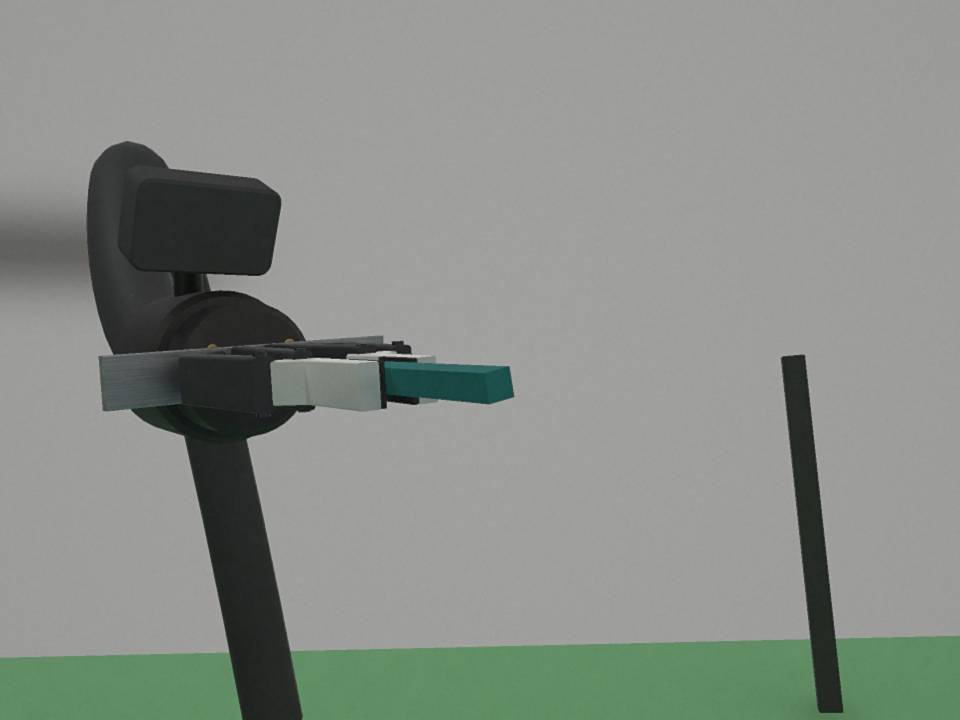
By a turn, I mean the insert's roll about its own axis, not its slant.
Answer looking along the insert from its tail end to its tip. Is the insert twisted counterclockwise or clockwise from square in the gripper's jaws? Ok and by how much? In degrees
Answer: Clockwise, 7°
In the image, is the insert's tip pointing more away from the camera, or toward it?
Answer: Toward
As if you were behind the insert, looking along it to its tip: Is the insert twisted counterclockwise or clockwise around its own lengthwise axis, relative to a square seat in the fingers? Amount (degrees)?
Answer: Clockwise, 7°
